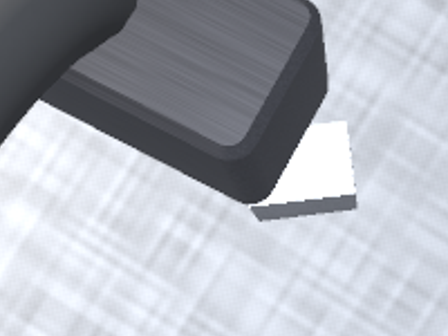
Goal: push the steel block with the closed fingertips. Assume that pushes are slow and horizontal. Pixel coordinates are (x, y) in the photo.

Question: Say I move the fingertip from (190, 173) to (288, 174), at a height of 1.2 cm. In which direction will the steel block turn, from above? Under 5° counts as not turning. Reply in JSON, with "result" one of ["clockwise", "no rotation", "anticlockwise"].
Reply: {"result": "no rotation"}
